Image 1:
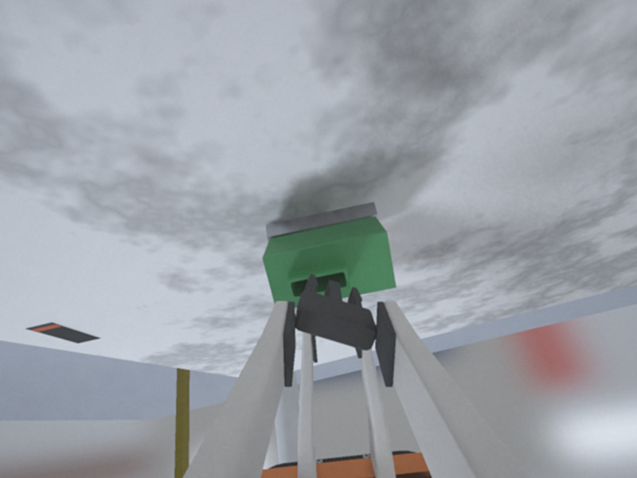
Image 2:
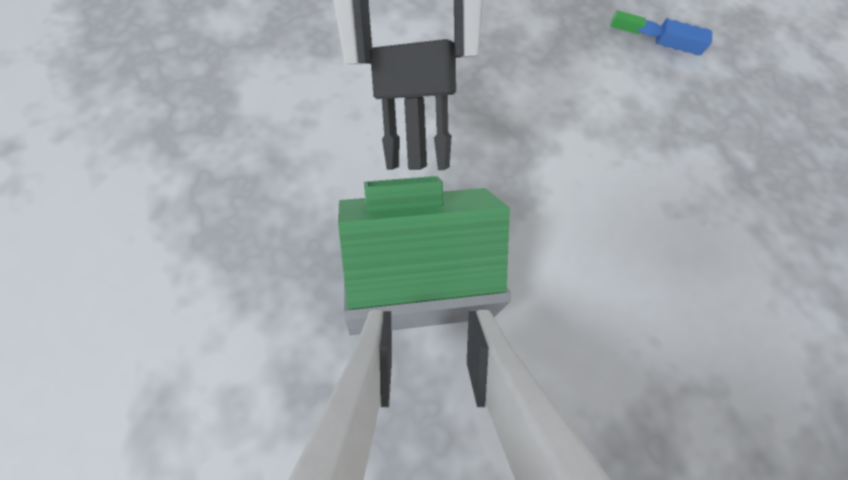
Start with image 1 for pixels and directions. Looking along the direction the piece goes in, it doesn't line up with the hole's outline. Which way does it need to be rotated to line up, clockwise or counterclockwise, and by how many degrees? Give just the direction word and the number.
counterclockwise 30.2

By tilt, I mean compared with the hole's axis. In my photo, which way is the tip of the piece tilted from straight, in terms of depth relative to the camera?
Away from the camera

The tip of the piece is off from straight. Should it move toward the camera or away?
toward

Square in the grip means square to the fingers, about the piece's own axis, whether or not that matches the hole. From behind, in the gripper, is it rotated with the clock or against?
with

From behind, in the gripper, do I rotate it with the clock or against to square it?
against

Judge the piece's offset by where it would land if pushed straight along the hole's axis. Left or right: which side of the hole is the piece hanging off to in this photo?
right
